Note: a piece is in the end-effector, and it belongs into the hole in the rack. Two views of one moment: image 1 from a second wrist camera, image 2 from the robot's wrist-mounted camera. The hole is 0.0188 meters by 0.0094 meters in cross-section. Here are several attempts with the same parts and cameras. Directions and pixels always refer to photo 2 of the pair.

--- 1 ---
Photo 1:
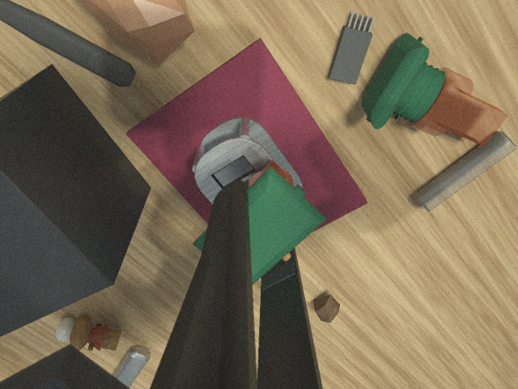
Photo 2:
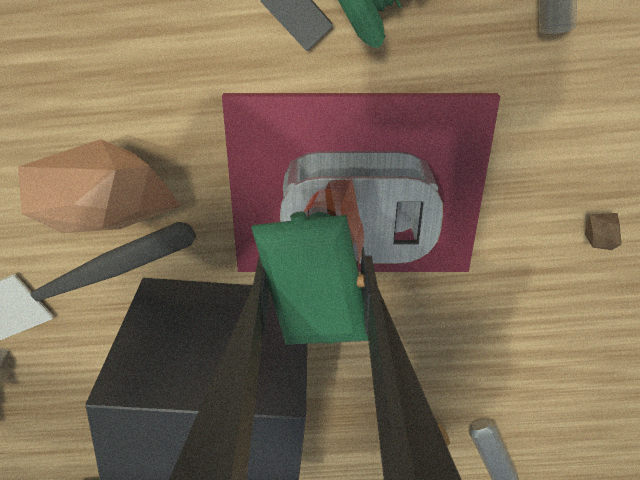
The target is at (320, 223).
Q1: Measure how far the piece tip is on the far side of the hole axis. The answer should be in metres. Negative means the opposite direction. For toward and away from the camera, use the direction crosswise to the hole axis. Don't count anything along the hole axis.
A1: -0.012

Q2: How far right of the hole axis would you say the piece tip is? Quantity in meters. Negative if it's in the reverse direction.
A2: 0.010

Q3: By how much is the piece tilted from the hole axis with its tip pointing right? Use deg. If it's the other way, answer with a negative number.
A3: 11

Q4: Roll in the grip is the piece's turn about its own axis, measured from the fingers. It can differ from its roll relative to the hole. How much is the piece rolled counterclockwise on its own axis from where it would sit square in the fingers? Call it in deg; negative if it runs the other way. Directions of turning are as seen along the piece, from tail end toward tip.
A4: 12

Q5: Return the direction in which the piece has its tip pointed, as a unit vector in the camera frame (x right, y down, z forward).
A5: [0.20, -0.46, 0.86]

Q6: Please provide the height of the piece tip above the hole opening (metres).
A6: 0.005 m

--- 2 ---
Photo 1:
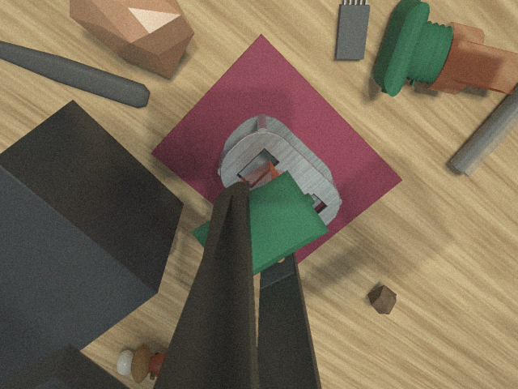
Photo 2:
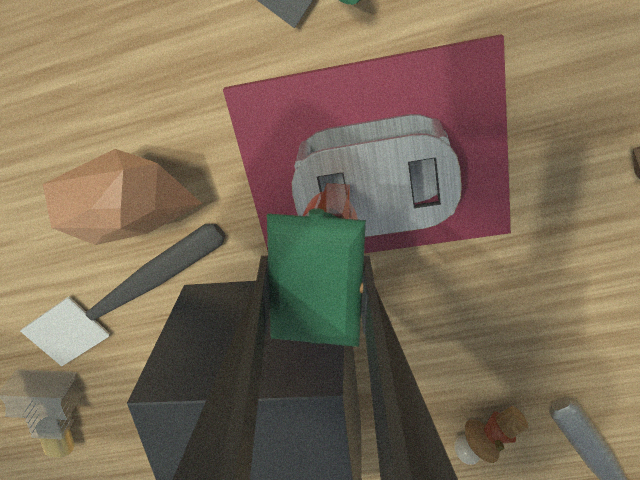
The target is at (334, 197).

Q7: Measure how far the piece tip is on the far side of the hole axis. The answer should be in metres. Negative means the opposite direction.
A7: 0.001

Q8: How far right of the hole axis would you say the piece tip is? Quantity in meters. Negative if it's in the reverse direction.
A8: 0.002

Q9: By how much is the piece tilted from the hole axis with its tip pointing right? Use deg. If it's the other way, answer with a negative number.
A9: 5

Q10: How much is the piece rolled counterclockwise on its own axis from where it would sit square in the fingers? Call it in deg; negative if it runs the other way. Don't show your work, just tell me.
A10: 0

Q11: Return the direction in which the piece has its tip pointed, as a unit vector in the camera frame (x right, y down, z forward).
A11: [0.15, -0.43, 0.89]

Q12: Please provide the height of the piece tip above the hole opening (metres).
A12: 0.006 m
